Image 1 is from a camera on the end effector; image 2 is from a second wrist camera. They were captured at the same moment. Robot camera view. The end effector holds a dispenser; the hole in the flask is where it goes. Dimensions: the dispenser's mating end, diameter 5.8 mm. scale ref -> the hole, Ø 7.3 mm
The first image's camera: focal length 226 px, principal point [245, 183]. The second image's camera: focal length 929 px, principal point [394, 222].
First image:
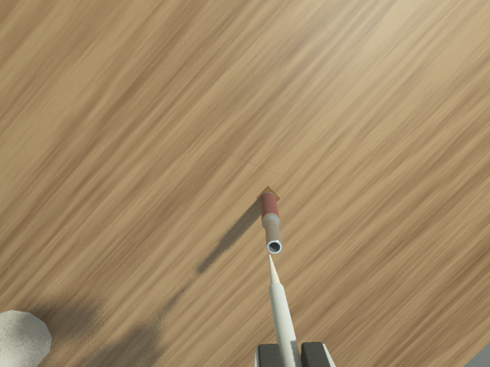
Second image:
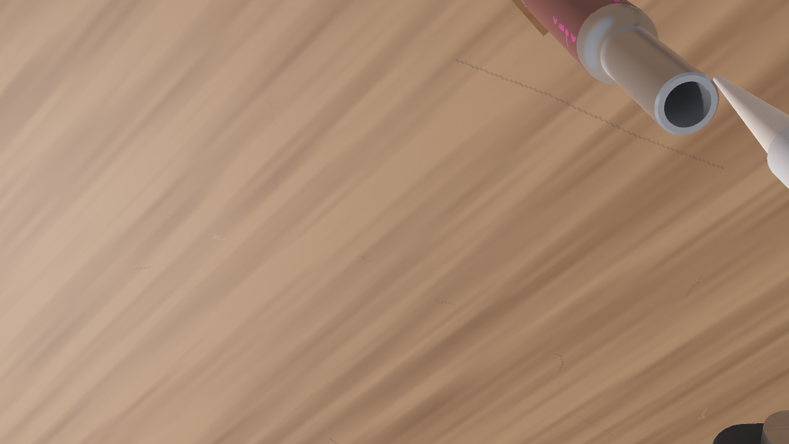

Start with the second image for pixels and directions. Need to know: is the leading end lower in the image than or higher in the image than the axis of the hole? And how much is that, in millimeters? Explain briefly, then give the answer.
Leading end at [717, 78], hole at [687, 104]
Gap along the axis ≈ 2.0 mm
Pushed straight in, it lands at [712, 74]
Its miss has a component of 29.7 px toward the top of the picture
Scale that way ≈ 6.46 px/mm
Offset = 29.7 / 6.46 = 4.6 mm
So: higher, 4.6 mm
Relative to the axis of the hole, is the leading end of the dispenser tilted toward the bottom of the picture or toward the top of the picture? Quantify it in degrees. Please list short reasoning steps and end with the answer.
Leading end at [717, 78]
20 mm back along its center line: [768, 124]
If it were straight, that would be at [778, 123]
The difference has a component of 0.9 px toward the bottom of the picture
At about 7.5 px/mm, that's 0.9 / 7.5 = 0.1 mm
Its tail end leans asin(0.1 / 20) = 0° that way
So: 0°
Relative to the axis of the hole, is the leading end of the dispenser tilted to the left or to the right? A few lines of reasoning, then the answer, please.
Leading end at [717, 78]
20 mm back along its center line: [768, 124]
If it were straight, that would be at [778, 123]
The difference has a component of 9.4 px to the left
At about 7.52 px/mm, that's 9.4 / 7.52 = 1.3 mm
Its tail end leans asin(1.3 / 20) = 4° that way, so its leading end points to the right
So: right
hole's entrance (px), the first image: [274, 247]
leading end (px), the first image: [269, 255]
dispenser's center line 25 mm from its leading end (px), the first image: [274, 282]
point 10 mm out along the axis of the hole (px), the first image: [275, 256]
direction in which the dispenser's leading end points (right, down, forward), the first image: [-0.01, -0.27, 0.96]
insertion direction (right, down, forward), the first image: [0.05, -0.28, 0.96]
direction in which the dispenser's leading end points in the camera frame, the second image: [-0.02, -0.43, 0.90]
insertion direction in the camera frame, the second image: [-0.08, -0.43, 0.90]
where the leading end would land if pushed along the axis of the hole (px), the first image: [269, 253]
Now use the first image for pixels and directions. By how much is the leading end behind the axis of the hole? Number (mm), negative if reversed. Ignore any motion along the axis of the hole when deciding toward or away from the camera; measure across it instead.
4.2
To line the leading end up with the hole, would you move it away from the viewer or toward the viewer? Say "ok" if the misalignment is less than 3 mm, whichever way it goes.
toward
